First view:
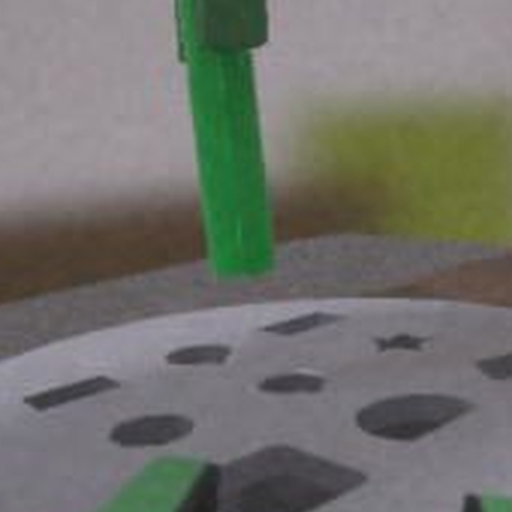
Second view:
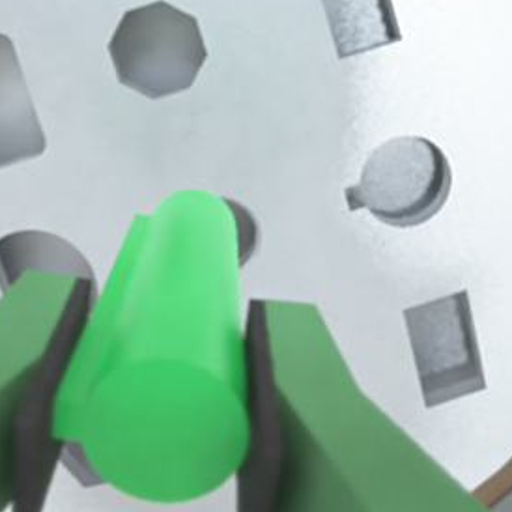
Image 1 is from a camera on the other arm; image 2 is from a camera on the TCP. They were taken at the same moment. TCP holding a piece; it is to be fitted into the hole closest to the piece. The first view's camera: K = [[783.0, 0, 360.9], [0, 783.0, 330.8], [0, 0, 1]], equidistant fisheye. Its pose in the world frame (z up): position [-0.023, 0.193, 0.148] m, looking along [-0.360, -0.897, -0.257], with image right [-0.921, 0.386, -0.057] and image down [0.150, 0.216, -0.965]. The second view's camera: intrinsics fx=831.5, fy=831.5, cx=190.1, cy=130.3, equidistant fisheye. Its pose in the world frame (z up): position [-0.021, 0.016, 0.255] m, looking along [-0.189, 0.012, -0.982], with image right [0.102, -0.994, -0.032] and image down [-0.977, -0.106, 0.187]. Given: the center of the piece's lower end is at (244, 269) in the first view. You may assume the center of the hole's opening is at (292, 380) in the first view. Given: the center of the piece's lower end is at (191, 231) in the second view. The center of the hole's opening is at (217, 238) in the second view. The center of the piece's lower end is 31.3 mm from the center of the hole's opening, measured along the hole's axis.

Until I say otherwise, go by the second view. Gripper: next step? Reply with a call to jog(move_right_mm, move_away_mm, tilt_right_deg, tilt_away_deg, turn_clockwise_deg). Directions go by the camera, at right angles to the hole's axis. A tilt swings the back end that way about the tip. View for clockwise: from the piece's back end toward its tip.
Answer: jog(5.1, 11.4, 0, 3, -24)
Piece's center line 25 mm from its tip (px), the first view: (230, 163)
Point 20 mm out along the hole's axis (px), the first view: (285, 304)
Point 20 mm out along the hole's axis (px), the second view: (217, 271)
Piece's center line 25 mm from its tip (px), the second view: (185, 275)
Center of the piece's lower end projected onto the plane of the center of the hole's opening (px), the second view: (196, 186)
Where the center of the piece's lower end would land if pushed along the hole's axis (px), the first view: (256, 394)

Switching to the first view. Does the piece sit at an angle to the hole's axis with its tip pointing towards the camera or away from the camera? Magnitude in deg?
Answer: Away, 1.3 degrees

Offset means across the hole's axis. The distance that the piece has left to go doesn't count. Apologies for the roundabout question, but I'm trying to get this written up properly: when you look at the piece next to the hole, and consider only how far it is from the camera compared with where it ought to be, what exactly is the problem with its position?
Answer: It's too close to the camera

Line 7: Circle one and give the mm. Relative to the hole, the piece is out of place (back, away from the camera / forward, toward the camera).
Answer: Forward, toward the camera, 8 mm
